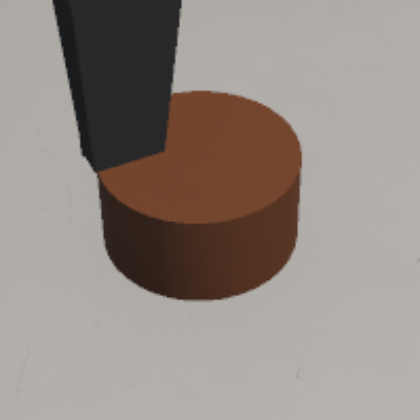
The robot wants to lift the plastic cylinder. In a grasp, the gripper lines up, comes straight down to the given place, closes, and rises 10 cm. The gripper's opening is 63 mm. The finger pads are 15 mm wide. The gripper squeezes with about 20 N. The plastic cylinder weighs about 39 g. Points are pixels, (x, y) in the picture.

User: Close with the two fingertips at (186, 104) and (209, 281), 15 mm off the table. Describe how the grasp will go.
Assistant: It's held firmly, and lifts cleanly.
